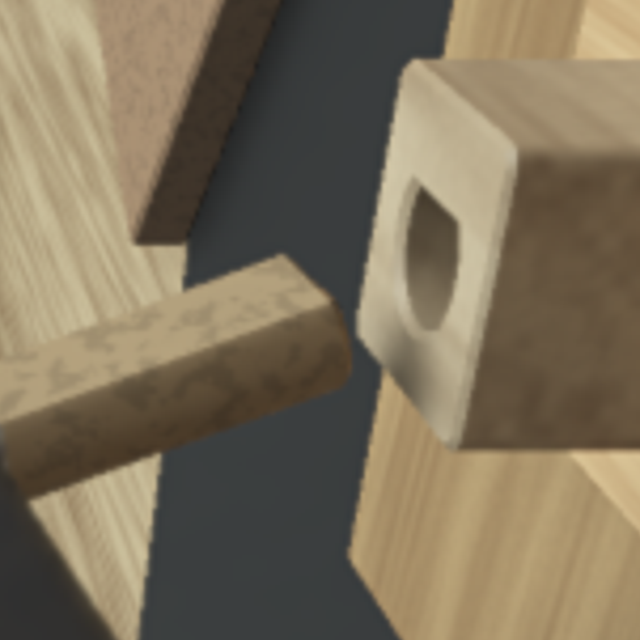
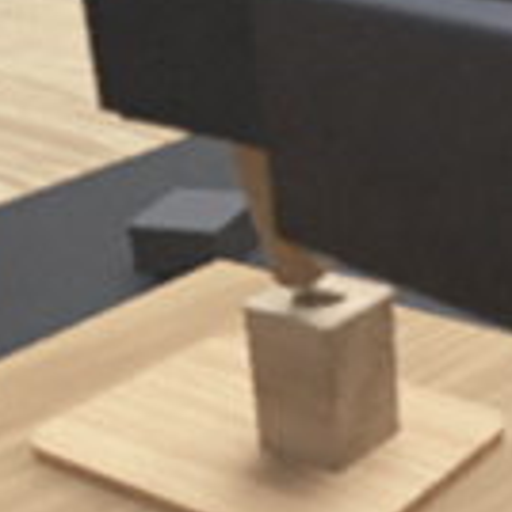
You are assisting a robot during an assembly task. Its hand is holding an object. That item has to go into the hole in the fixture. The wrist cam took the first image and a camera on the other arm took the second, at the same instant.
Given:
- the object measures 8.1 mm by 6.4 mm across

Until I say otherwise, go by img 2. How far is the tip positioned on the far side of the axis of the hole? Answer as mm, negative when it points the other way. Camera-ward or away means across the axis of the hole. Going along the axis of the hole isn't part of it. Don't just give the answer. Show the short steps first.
Img 2: tip at [301, 272], hole at [318, 295]
Img 1: tip at [321, 313], hole at [425, 251]
Let g be the gap along the axis, d the offset away from img 2's camera, and s the offset to the right in img 2
s ≈ -2.1 mm
In img 2 it looks 3.4 mm out along the axis: 0.92 g + 0.39 d = 3.4
In img 1 it looks 3.2 mm across the axis (down is positive): -0.93 d - 0.36 s = 3.2
Solving: g = 4.8 mm, d = -2.6 mm
=> -2.6

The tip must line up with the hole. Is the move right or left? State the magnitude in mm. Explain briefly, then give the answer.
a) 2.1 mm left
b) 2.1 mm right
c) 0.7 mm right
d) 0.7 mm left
Tip at [301, 272], hole at [318, 295]
Gap along the axis ≈ 4.9 mm
Pushed straight in, it lands at [304, 303]
Its miss has a component of 14.9 px left
Scale that way ≈ 7.01 px/mm
Offset = 14.9 / 7.01 = 2.1 mm
=> b

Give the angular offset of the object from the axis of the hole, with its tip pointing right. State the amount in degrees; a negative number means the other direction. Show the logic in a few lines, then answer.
Tip at [301, 272]
10 mm back along its center line: [284, 218]
If it were straight, that would be at [295, 205]
The difference has a component of 11.9 px left
At about 7.44 px/mm, that's 11.9 / 7.44 = 1.6 mm
Its tail end leans asin(1.6 / 10) = 9° that way, so its tip points right
=> +9

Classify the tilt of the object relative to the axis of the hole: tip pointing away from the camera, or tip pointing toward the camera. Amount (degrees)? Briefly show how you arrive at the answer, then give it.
If it were straight, the object would be seen about 68° from end-on
It's seen about 50° from end-on
Its tail end leans 68 - 50 = 18° toward the camera, so its tip points away from the camera
=> Away, 18°
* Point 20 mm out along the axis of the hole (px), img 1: [39, 251]
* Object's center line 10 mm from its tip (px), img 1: [139, 380]
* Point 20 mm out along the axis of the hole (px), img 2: [307, 162]
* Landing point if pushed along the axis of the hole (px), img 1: [414, 313]
